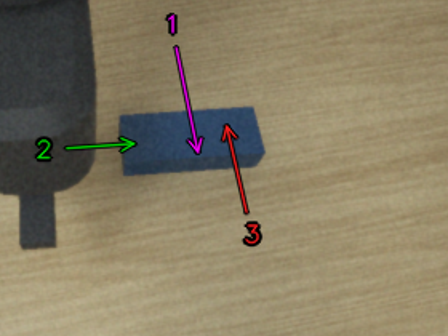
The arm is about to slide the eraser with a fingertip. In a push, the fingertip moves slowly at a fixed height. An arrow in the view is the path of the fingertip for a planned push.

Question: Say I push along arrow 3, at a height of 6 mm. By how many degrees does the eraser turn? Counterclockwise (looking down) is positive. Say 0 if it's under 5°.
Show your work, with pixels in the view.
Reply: The push goes from [246, 212] to [226, 126].
In the view, it goes mostly up.
The center of mass is at [188, 141].
The push's line passes right of the center of mass.
Pushing up, right of the center of mass, turns it counterclockwise.
Answer: 46
